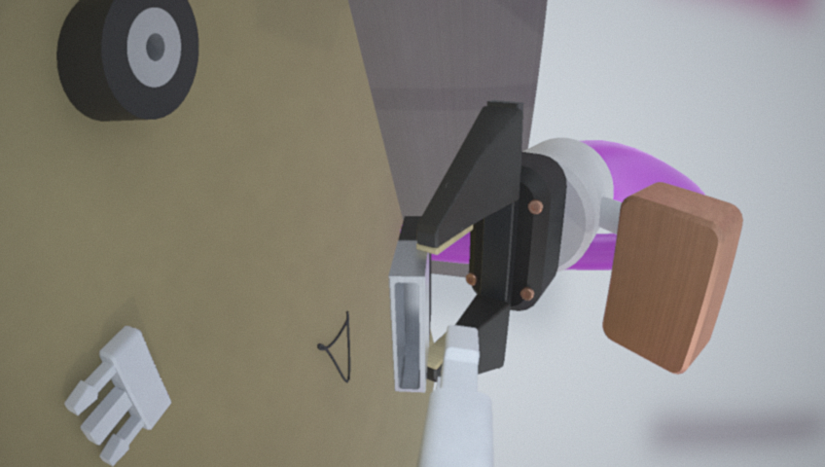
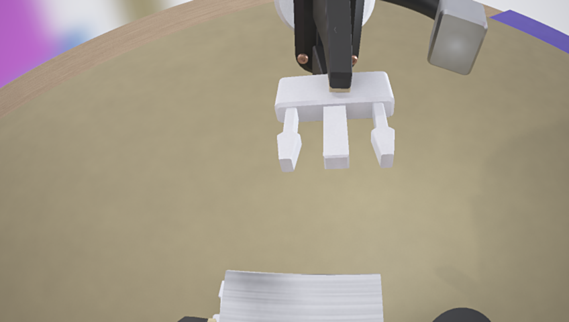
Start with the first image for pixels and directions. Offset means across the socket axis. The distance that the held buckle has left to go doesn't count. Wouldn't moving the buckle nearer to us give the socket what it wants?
No

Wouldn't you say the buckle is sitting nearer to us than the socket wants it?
Yes

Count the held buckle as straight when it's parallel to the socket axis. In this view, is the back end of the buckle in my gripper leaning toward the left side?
Yes

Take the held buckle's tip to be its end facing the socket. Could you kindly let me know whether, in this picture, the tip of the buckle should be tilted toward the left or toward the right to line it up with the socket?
The tip should be tilted toward the left.

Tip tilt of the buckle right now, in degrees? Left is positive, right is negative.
-3°

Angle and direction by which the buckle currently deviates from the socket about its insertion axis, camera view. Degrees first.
7° clockwise

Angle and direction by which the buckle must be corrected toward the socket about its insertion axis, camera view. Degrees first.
7° counterclockwise

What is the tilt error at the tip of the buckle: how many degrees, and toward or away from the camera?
2° away from the camera

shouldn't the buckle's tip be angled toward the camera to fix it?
yes

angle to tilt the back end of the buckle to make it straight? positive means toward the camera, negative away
-2°

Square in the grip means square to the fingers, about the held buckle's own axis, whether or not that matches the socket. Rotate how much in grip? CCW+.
+7°

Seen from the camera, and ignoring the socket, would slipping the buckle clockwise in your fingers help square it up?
No

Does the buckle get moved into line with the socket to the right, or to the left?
left

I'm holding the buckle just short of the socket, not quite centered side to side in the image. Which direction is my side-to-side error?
Rightward.

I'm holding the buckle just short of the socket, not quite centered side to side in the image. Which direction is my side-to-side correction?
Leftward.
